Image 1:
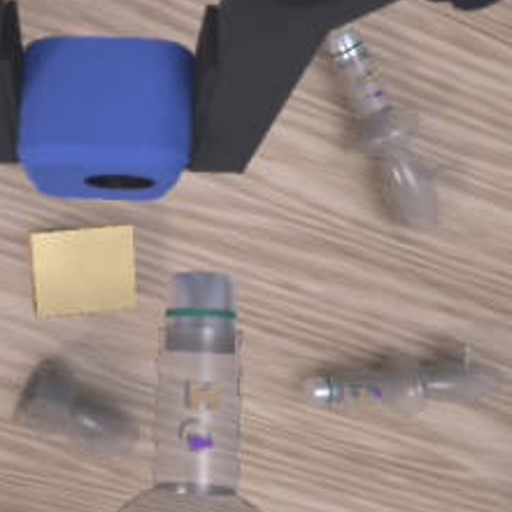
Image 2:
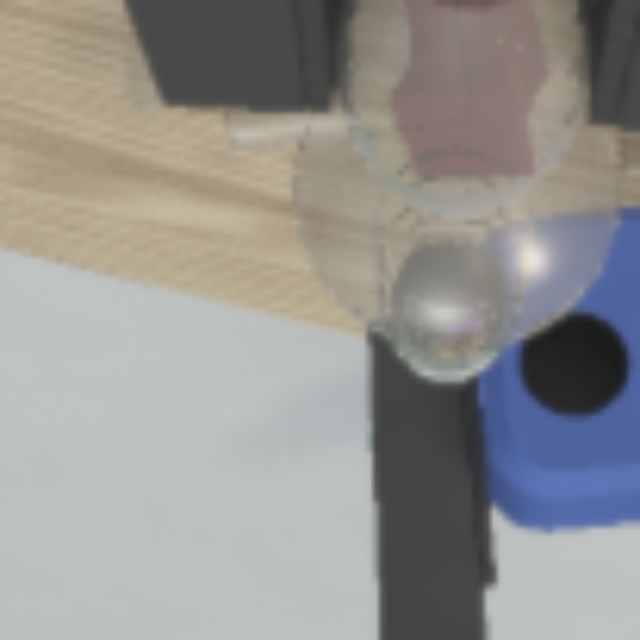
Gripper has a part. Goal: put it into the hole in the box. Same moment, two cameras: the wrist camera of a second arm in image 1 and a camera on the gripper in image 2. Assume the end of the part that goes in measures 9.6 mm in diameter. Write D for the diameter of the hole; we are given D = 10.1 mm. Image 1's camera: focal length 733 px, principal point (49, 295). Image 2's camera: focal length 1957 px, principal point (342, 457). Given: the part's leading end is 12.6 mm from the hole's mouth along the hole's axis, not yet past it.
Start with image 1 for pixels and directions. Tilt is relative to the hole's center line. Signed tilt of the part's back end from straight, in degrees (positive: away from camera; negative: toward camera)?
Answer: -3°
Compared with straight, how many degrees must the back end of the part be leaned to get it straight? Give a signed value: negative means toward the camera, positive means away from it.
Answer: +3°
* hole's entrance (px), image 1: (119, 182)
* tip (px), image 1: (201, 275)
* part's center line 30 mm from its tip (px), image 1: (194, 493)
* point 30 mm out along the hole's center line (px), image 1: (108, 394)
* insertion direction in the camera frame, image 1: [0.06, -1.00, 0.05]
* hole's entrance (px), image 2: (574, 363)
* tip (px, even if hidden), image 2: (447, 331)
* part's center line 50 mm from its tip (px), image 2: (460, 110)
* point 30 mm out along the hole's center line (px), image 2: (605, 247)
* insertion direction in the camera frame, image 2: [0.03, 0.26, 0.97]
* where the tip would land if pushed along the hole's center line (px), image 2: (445, 374)
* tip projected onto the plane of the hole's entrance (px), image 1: (205, 186)
